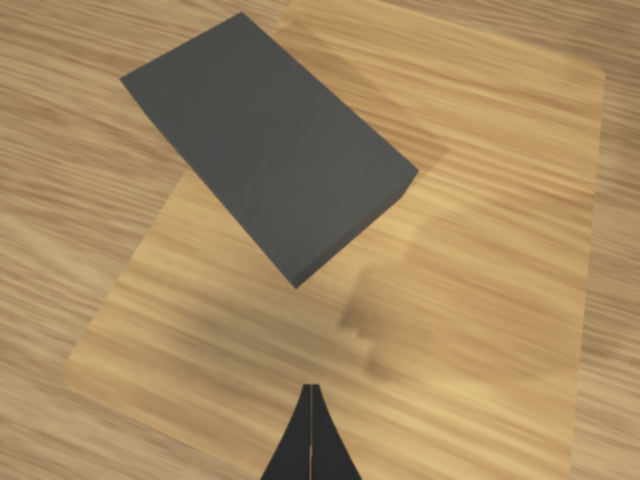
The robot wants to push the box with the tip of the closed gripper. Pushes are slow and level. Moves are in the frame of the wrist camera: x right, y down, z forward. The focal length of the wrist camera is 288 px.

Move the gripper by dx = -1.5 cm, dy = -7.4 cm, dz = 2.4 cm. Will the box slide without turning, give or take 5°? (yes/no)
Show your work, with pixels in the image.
The push goes from [311, 391] to [282, 220].
In the image, it goes mostly up.
The center of mass is at [266, 141]. Projected to the push's height, it's at [263, 128].
The push's line passes through the center of mass.
Pushing up, through the center of mass, slides it with almost no turn.
Answer: yes
